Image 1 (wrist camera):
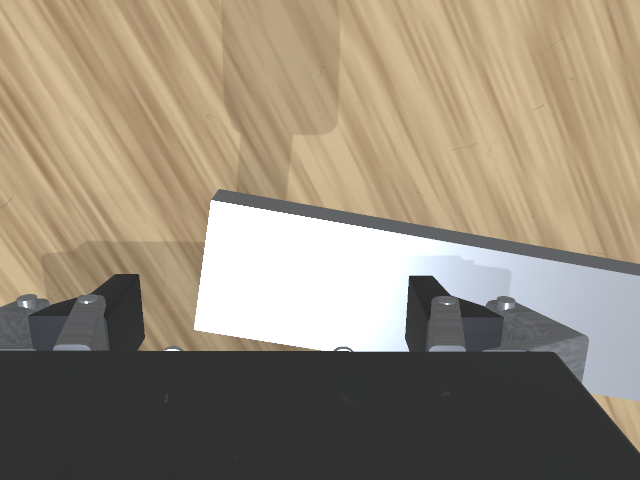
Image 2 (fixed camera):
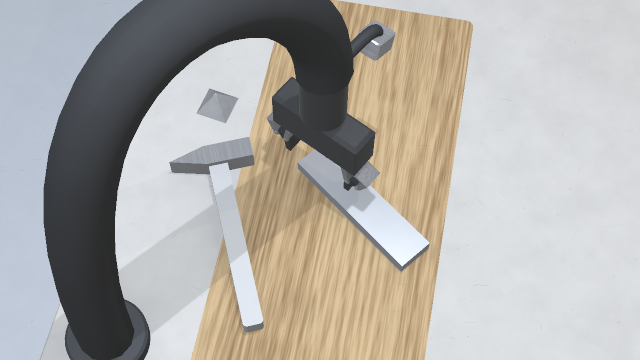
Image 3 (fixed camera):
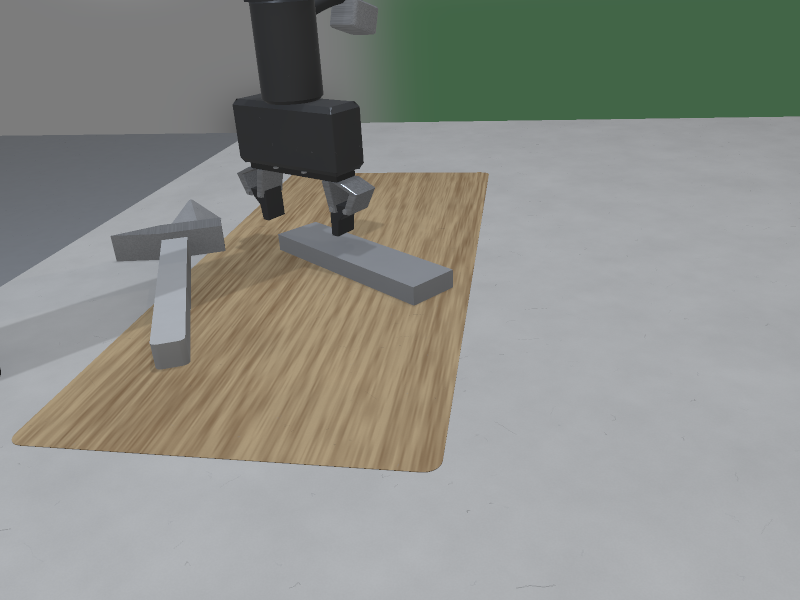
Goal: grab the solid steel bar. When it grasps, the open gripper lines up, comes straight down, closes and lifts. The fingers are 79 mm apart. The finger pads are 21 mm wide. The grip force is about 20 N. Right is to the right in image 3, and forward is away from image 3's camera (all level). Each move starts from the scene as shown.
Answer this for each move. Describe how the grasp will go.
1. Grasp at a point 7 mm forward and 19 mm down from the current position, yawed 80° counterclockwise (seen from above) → It swings in the fingers, since they grip too far from its center of mass.
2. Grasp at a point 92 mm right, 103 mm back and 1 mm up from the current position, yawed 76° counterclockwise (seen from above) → The fingers miss it, and close on air.
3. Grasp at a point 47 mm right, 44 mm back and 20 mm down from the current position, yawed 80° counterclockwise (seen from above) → It's held firmly, and lifts cleanly.
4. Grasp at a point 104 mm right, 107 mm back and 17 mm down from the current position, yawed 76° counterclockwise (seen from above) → It swings in the fingers, since they grip too far from its center of mass.
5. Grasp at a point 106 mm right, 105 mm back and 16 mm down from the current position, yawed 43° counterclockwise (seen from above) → It slips out as the fingers close.
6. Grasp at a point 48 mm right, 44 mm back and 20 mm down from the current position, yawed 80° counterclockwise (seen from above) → It's held firmly, and lifts cleanly.
